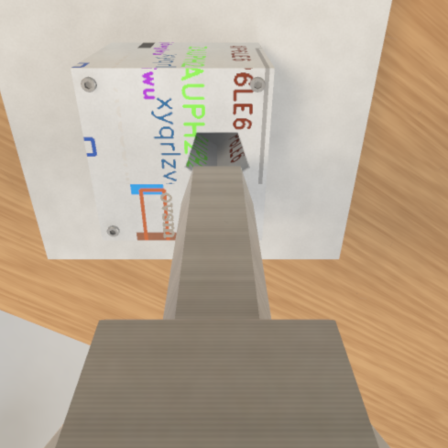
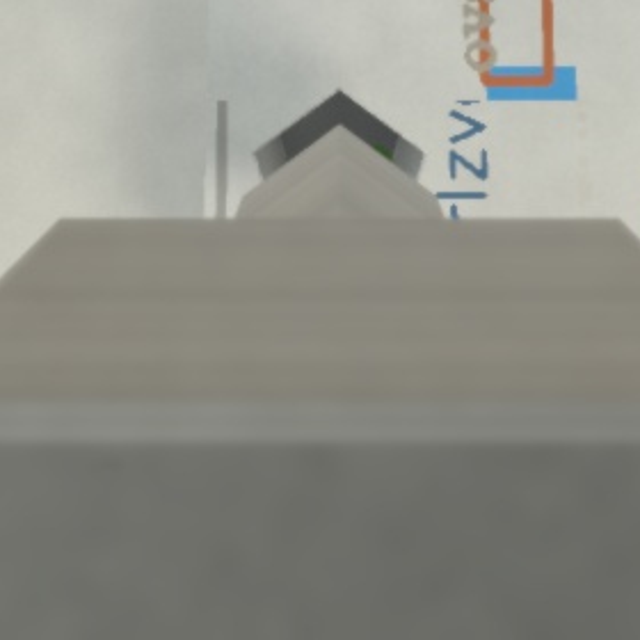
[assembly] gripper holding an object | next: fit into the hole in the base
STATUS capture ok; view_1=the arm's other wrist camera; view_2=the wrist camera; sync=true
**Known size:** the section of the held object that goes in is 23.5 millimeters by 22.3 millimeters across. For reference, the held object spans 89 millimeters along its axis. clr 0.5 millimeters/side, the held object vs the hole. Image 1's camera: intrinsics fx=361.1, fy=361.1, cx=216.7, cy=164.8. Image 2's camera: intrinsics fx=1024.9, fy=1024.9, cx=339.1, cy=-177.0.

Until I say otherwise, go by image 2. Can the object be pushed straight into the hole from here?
Yes. It's lined up and straight, so slide it straight in.
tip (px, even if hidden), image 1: (217, 192)
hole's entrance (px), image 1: (217, 158)
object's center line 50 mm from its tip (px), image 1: (217, 324)
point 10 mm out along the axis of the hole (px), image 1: (217, 170)
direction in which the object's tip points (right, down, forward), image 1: [0.00, -0.46, 0.89]
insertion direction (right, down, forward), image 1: [0.00, -0.46, 0.89]
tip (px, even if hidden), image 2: (339, 227)
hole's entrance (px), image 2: (339, 182)
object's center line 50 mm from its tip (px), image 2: (339, 417)
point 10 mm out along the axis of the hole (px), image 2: (339, 199)
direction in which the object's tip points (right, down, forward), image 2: [0.00, 0.12, 0.99]
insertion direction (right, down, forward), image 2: [0.00, 0.12, 0.99]
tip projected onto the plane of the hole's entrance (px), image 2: (339, 180)
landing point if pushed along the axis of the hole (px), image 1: (217, 158)
